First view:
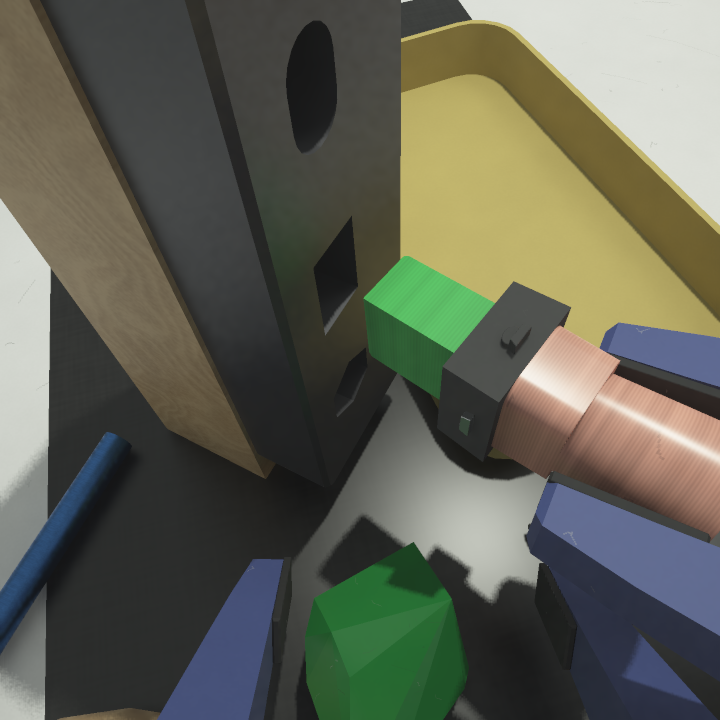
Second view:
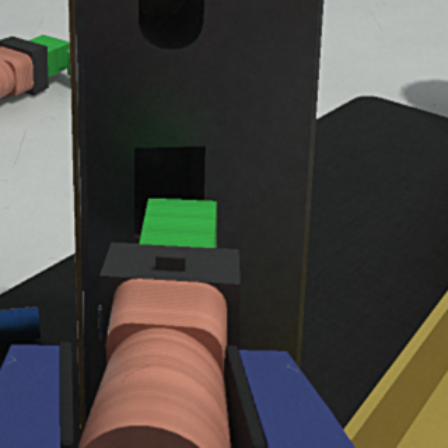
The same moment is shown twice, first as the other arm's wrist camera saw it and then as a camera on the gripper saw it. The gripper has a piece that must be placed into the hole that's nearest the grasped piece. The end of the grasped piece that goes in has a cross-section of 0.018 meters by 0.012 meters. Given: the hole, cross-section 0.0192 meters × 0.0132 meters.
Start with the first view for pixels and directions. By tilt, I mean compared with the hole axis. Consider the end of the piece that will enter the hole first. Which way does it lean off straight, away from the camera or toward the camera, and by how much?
Away from the camera, 6°
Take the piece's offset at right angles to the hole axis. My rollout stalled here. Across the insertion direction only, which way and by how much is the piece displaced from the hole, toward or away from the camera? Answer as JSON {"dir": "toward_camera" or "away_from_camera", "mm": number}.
{"dir": "away_from_camera", "mm": 5}
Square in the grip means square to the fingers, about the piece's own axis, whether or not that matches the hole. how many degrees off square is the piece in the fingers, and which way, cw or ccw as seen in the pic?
5° ccw
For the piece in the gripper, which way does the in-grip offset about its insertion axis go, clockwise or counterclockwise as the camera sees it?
counterclockwise
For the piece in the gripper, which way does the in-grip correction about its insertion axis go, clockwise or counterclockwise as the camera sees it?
clockwise
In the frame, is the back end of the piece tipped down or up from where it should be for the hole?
down
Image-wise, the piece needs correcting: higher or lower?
Higher
